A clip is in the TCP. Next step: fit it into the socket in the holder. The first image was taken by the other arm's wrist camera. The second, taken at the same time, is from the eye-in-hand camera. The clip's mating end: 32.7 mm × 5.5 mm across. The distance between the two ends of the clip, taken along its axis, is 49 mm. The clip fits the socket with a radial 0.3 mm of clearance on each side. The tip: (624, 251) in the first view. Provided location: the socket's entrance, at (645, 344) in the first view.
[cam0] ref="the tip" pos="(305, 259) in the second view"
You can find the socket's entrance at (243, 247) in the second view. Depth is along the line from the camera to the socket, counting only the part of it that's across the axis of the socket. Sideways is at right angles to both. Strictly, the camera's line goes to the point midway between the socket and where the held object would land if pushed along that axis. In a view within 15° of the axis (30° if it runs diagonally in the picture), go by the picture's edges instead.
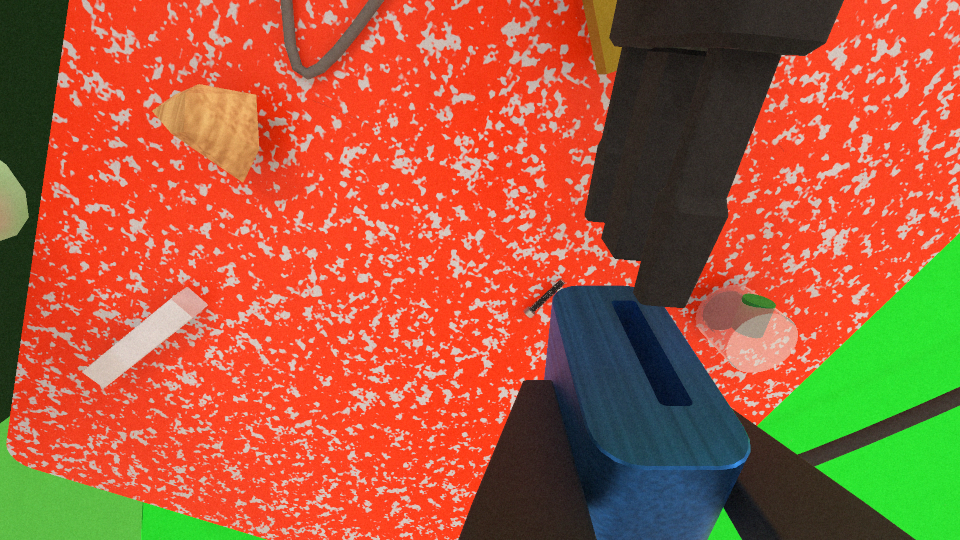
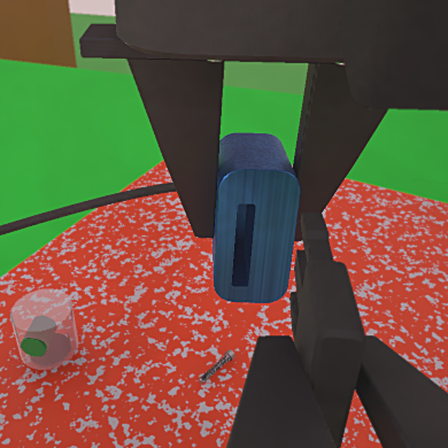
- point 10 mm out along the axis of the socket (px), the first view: (655, 305)
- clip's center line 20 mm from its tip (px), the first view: (665, 106)
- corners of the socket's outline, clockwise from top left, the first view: (610, 300), (635, 300), (694, 405), (660, 405)
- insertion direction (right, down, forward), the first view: [0.00, 0.87, 0.50]
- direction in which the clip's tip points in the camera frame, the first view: [-0.09, 0.88, 0.47]
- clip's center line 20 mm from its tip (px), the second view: (312, 306)
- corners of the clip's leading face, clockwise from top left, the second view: (301, 211), (323, 213), (308, 302), (289, 300)
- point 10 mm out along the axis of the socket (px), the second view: (245, 263)
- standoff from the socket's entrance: 29.7 mm
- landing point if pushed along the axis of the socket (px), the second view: (288, 210)
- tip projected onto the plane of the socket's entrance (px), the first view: (596, 397)
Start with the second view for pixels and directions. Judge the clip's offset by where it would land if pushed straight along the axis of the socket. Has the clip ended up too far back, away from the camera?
No
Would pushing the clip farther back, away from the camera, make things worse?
No
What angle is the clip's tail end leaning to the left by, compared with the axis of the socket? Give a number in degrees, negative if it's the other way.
+6
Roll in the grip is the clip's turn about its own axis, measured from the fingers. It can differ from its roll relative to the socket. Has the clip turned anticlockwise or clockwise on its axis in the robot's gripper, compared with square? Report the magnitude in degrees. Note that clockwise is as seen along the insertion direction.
0°
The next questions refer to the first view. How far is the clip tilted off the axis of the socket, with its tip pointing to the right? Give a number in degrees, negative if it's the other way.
-4
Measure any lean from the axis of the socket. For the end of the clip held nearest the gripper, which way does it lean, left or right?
right
